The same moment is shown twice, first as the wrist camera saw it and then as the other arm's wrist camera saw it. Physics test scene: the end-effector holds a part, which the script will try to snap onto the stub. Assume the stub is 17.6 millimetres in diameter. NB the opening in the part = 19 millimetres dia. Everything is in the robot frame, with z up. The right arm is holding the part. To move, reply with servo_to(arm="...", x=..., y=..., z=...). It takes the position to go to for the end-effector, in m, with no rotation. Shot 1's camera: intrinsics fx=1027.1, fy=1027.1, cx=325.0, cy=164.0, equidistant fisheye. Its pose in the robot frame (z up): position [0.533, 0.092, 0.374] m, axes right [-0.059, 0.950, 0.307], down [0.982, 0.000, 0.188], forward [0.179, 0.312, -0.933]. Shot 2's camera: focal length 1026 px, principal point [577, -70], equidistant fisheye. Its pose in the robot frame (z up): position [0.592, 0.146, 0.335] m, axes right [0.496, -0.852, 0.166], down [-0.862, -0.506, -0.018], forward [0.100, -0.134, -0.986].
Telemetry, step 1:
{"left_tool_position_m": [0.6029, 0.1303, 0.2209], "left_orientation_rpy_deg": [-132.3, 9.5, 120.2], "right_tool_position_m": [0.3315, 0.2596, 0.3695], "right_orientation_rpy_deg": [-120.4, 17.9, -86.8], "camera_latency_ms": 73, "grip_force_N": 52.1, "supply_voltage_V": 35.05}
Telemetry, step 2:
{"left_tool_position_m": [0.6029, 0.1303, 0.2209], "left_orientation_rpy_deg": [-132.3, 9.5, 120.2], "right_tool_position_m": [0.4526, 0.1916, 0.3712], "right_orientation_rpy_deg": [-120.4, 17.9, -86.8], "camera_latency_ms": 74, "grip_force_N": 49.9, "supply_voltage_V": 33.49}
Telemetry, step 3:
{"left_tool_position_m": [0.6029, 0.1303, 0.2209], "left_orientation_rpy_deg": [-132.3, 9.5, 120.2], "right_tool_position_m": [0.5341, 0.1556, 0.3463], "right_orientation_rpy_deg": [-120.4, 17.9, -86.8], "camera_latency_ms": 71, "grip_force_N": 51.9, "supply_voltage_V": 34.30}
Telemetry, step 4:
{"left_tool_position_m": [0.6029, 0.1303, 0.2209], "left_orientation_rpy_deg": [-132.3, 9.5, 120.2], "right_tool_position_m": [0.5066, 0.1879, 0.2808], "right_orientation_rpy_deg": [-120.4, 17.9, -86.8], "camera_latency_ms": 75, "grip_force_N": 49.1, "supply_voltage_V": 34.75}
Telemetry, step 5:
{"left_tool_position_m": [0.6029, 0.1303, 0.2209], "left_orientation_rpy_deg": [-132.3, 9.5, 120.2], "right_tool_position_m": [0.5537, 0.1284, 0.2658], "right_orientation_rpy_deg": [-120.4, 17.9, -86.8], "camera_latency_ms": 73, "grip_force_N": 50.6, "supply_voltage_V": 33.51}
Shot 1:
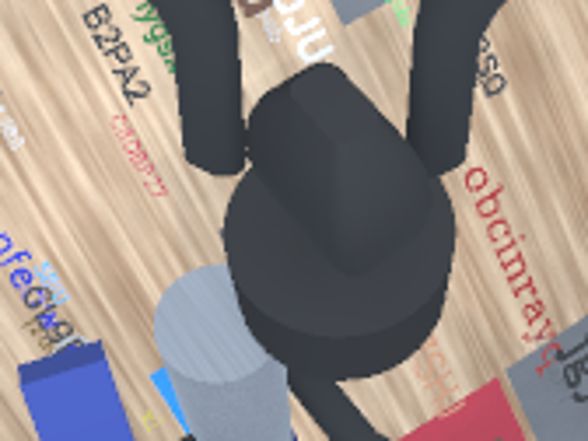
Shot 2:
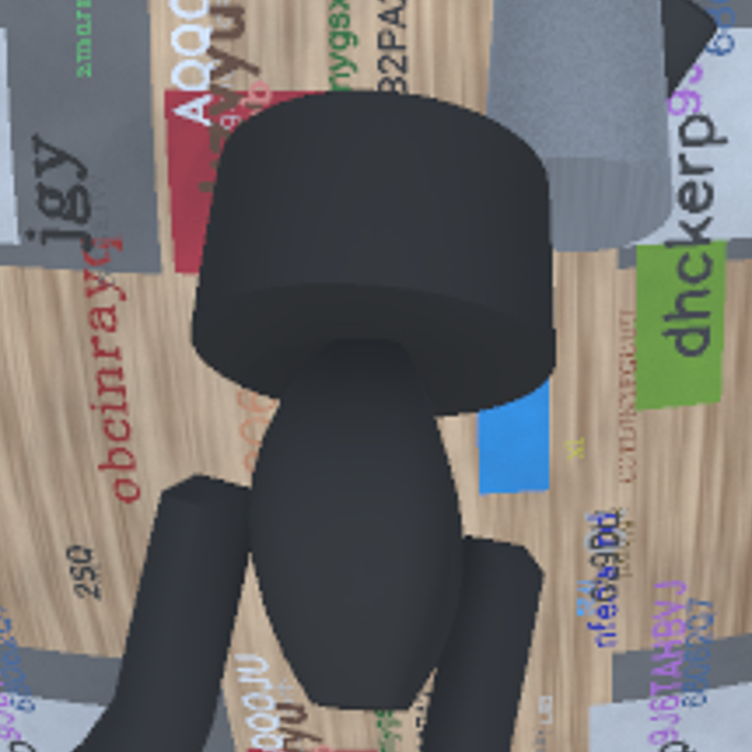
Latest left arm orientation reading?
[-132.3, 9.5, 120.2]
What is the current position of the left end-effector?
[0.6029, 0.1303, 0.2209]
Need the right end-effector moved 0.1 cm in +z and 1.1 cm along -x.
servo_to(arm="right", x=0.5427, y=0.1284, z=0.2668)
